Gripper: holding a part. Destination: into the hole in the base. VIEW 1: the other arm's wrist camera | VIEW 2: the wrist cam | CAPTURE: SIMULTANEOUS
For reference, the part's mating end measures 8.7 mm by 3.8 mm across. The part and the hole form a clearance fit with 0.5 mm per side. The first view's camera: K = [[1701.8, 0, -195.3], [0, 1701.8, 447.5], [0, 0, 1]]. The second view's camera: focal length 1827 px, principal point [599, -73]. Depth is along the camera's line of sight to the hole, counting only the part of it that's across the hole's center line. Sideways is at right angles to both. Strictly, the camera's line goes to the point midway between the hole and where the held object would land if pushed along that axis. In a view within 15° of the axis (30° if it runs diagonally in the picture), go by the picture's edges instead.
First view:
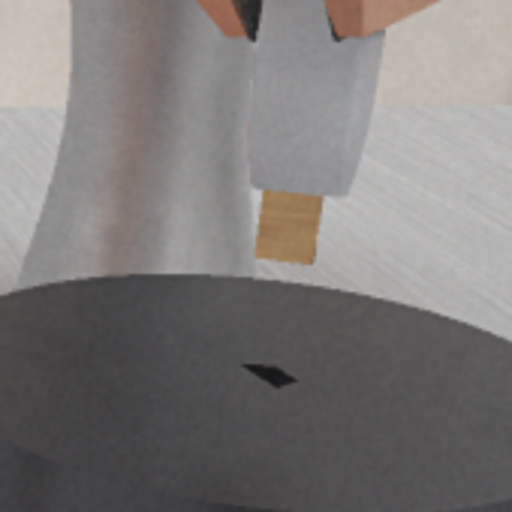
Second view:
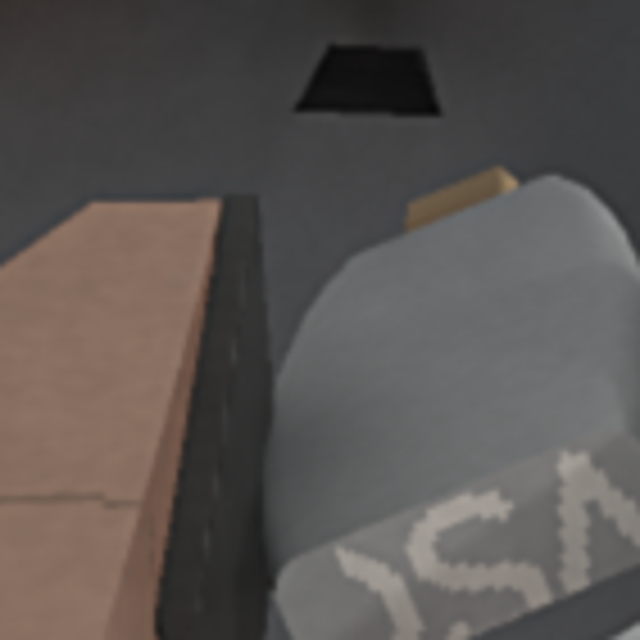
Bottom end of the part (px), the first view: [288, 261]
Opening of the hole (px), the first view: [272, 374]
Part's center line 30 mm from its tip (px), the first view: [319, 38]
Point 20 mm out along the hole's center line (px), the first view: [291, 240]
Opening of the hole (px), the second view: [372, 80]
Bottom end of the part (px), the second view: [467, 213]
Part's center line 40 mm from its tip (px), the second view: [473, 482]
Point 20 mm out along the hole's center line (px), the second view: [419, 188]
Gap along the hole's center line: 18 mm
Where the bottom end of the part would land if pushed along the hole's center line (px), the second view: [418, 113]
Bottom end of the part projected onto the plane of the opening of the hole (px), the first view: [271, 384]
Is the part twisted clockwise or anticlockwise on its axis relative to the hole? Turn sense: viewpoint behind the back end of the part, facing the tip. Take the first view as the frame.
Anticlockwise
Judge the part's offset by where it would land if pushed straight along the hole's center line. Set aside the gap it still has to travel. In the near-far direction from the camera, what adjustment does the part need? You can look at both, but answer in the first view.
Move it farther from the camera.
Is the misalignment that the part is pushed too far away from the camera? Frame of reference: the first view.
No
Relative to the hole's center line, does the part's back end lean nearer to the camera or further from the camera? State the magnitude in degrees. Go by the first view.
Further, 13°
